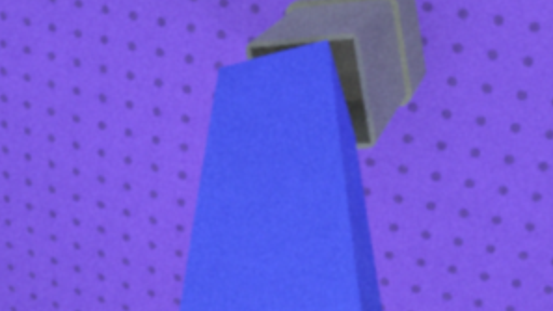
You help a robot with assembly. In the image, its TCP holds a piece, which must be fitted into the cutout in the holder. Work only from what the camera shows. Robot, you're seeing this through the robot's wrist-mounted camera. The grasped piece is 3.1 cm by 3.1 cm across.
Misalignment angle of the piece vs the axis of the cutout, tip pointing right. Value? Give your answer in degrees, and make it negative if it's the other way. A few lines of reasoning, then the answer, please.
Tip at [288, 101]
50 mm back along its center line: [289, 192]
If it were straight, that would be at [218, 173]
The difference has a component of 66.4 px right
At about 4.06 px/mm, that's 66.4 / 4.06 = 16.4 mm
Its rear end leans asin(16.4 / 50) = 19° that way, so its tip points left
=> -19
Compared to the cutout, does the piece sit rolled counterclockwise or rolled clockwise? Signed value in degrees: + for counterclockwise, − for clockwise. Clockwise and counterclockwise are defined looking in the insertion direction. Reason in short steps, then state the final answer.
Across its tip, its midline runs from [238, 114] to [337, 89]
Matched to the cutout, that would run from [237, 110] to [338, 92]
So it's rolled about 4° counterclockwise
=> 4
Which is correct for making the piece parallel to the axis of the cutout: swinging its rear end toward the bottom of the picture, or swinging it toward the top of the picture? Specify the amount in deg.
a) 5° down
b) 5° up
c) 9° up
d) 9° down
b
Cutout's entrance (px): [310, 95]
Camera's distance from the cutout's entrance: 26.3 cm
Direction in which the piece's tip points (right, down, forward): [-0.05, -0.31, 0.95]
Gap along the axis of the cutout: 7.2 mm
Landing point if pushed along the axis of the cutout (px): [296, 93]
